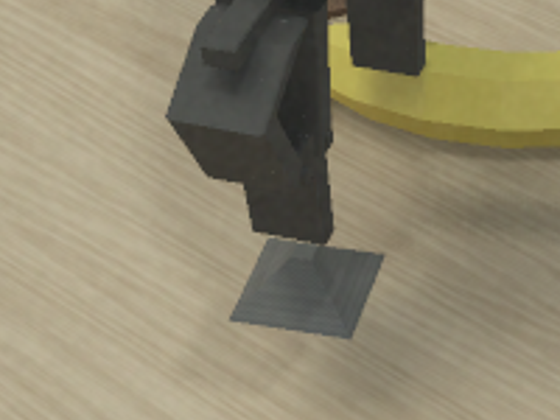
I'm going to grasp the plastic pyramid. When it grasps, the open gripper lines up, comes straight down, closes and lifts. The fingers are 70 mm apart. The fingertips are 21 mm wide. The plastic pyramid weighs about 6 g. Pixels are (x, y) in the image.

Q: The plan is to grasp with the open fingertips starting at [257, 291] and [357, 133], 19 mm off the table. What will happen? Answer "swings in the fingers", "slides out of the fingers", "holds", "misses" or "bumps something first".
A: misses
